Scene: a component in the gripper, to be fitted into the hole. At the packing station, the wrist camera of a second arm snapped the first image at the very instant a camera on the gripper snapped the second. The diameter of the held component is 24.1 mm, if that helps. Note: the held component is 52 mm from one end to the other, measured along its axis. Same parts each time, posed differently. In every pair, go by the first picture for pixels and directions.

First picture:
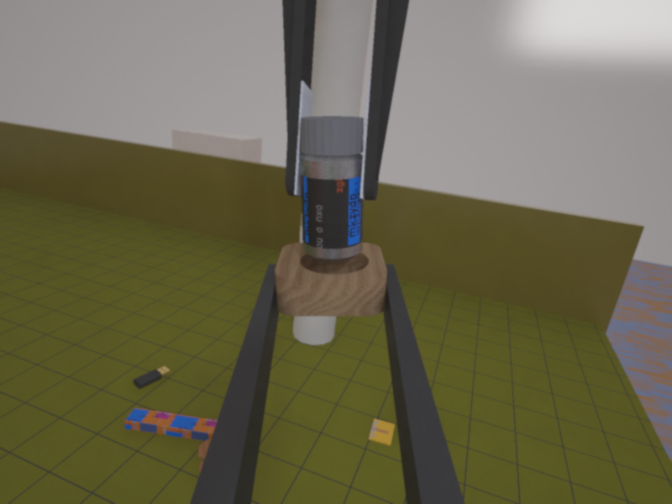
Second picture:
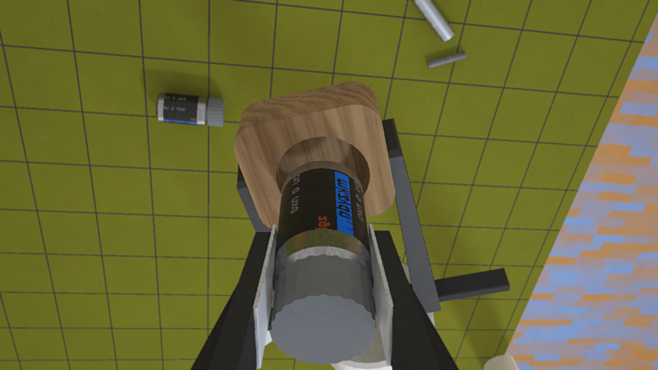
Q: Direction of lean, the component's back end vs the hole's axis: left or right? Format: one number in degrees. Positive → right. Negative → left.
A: 0
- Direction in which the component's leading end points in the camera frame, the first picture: [0.00, 0.93, 0.36]

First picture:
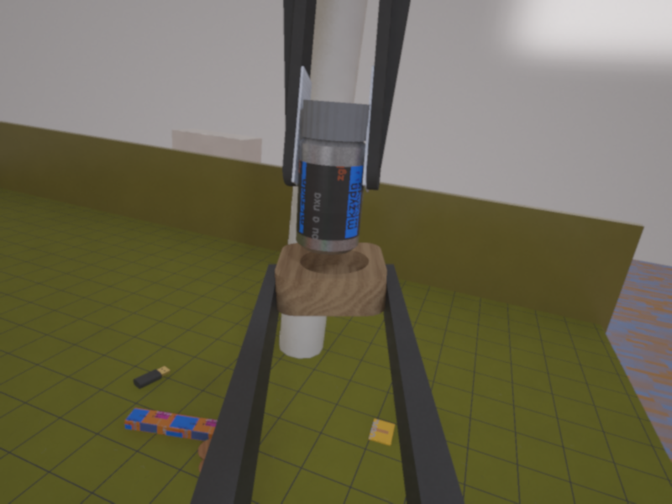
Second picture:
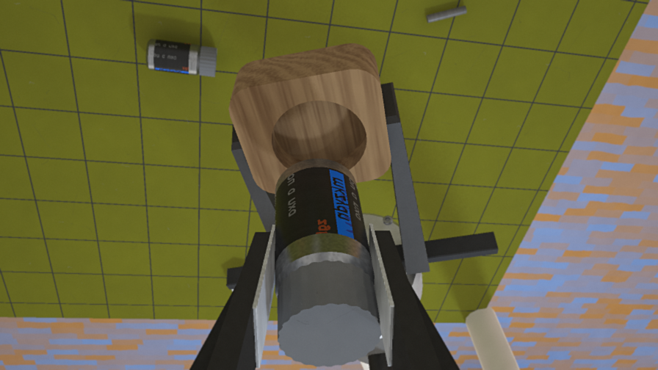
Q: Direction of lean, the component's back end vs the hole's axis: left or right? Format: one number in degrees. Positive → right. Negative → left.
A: 4
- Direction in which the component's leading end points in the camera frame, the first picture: [-0.07, 0.94, 0.34]
